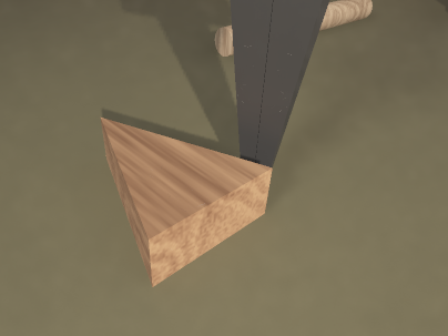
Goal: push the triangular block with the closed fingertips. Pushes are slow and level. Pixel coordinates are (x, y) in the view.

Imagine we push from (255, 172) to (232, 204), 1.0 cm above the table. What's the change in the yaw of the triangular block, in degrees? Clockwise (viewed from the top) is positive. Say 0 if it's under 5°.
17
